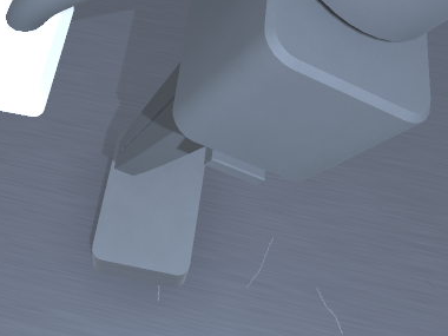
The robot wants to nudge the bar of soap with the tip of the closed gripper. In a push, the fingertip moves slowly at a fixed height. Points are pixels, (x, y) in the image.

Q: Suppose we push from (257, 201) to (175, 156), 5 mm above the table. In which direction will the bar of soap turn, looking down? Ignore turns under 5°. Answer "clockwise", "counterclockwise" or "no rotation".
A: counterclockwise
